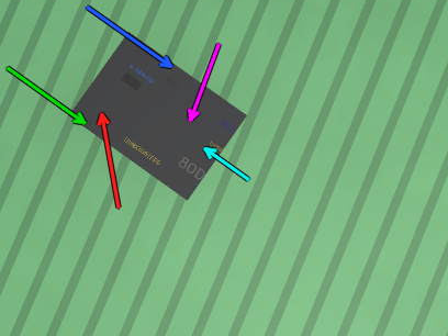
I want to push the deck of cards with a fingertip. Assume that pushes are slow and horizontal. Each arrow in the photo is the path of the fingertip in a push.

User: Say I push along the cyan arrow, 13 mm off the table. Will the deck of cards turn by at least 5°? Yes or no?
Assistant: No
